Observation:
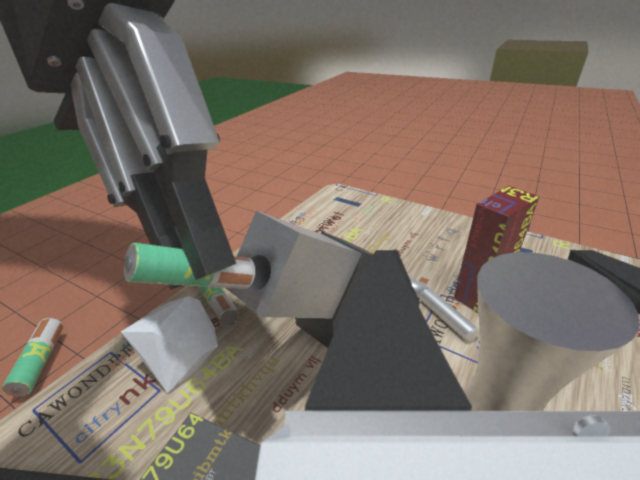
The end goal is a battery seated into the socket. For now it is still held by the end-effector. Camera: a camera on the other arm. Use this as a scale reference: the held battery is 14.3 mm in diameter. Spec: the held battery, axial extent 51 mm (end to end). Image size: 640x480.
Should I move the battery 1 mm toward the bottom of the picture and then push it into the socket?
Not yet. That move goes the wrong way. Swing the battery's back end 3° toward the top of the picture and 11° toward the viewer, pivoting on its leading end. Shift the battery 1 mm toward the top of the picture. Then slide it straight in.
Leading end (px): (246, 273)
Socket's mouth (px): (257, 272)
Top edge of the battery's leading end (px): (248, 258)
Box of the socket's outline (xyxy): [244, 254, 270, 290]
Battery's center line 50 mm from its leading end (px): (130, 262)
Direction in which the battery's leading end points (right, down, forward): [0.71, 0.13, 0.69]
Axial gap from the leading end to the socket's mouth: 7 mm
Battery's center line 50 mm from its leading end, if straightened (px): (143, 257)
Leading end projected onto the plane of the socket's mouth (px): (256, 275)
